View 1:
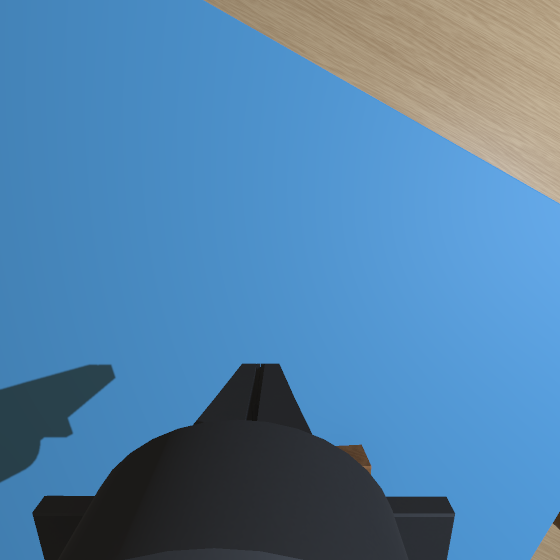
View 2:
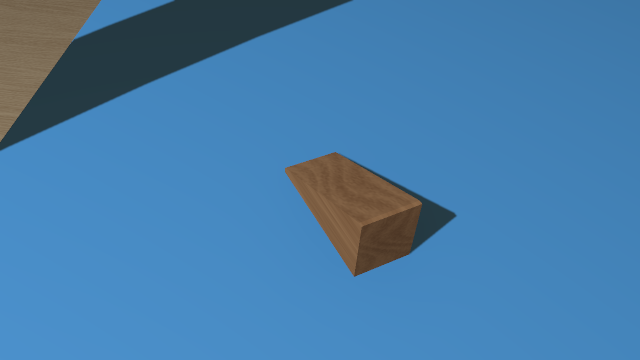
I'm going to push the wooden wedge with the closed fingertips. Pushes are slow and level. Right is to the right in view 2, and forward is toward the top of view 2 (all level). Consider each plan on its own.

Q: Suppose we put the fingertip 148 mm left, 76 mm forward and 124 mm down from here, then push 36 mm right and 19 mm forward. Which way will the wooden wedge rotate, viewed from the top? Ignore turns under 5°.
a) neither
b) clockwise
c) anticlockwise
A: b

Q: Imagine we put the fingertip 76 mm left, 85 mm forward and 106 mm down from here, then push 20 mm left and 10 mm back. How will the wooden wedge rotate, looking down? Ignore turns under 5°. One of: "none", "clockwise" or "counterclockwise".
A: clockwise

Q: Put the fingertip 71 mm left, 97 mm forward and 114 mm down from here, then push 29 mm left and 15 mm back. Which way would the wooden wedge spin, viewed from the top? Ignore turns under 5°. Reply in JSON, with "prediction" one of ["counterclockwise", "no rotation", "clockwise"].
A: {"prediction": "clockwise"}
